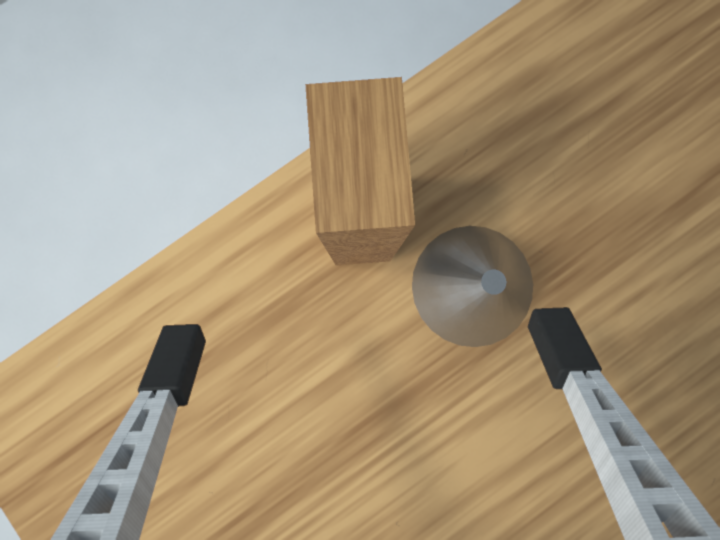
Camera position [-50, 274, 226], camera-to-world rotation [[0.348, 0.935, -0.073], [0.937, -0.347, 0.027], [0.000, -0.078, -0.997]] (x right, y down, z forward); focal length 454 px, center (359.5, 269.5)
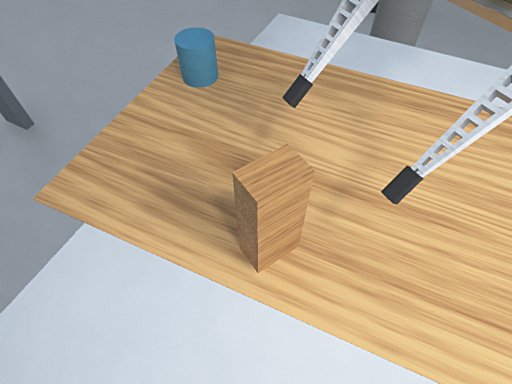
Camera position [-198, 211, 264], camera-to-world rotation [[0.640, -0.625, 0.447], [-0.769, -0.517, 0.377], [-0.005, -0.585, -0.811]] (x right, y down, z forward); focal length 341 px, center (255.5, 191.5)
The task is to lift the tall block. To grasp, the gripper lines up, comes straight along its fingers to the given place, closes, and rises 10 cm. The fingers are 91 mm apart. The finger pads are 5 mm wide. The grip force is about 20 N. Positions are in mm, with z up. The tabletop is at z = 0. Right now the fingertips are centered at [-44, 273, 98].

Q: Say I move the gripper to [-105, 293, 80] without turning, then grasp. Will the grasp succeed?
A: Yes

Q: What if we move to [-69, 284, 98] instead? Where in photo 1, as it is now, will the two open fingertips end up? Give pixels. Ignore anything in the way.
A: [211, 235] and [531, 221]

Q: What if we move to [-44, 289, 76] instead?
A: [272, 311] and [548, 299]

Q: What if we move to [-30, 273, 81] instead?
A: [237, 373] and [525, 359]

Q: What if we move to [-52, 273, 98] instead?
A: [194, 305] and [518, 290]

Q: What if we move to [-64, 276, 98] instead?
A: [189, 263] and [511, 249]

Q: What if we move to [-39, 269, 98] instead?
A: [196, 357] and [523, 342]

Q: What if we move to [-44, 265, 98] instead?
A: [173, 343] and [499, 328]

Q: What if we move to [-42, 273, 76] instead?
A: [228, 334] and [506, 321]
